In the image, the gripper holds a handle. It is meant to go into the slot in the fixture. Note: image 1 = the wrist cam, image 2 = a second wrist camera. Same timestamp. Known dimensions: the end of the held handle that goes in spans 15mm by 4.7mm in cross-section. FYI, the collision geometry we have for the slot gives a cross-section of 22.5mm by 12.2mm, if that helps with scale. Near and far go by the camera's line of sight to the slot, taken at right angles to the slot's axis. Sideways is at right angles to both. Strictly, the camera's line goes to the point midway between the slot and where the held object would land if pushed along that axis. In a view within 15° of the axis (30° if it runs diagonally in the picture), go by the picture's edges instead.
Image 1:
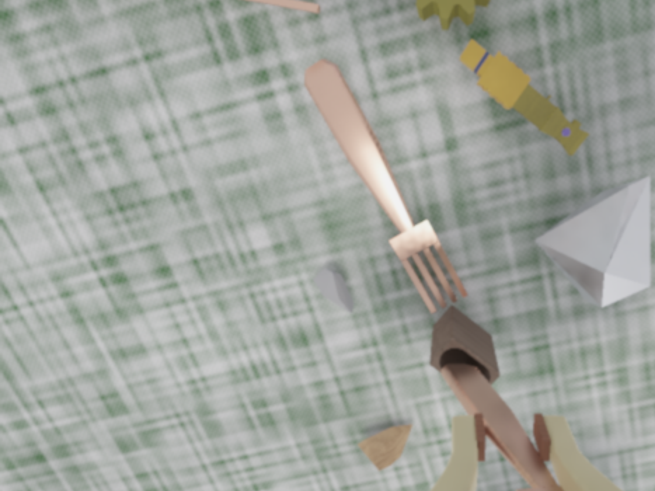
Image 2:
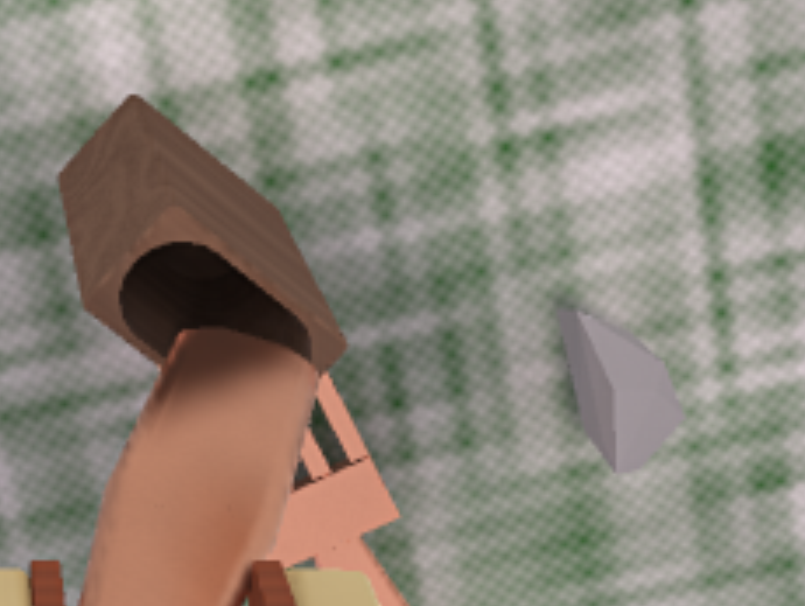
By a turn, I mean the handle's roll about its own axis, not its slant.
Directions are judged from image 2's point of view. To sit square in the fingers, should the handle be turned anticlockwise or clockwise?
anticlockwise

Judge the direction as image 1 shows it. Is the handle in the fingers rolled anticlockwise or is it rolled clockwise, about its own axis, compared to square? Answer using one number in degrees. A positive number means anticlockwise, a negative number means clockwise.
-9.9

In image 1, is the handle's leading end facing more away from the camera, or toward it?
away

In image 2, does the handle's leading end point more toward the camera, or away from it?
away
